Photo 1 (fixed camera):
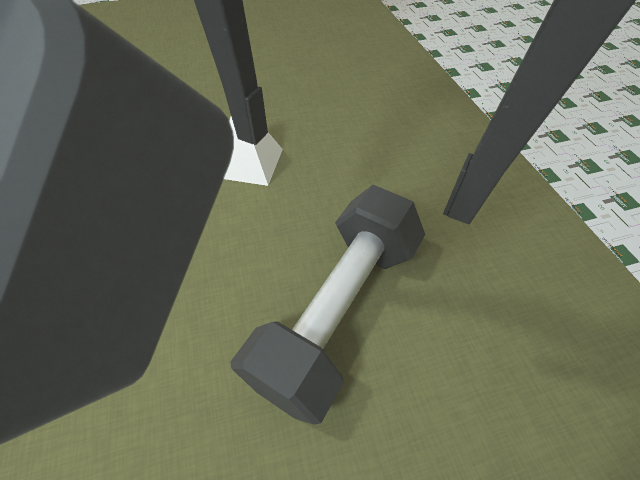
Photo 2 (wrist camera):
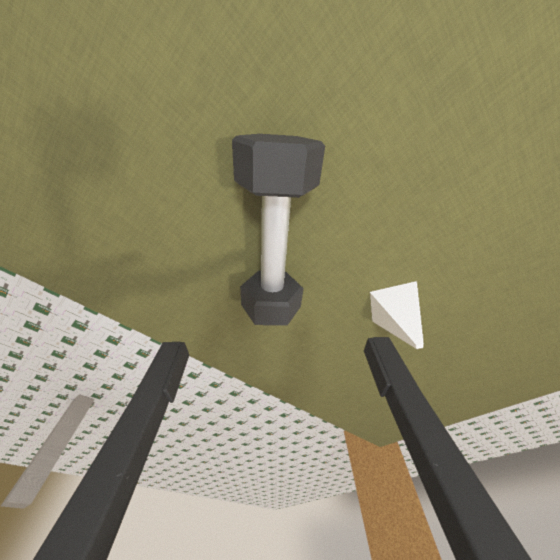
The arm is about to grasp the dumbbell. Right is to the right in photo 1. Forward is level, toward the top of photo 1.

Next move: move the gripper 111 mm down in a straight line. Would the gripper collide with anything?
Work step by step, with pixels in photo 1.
Path of the gripper's tip: (347, 170) to (337, 287)
Height above the table: 147 mm to 36 mm
Nothing is in the way.
Answer: No.
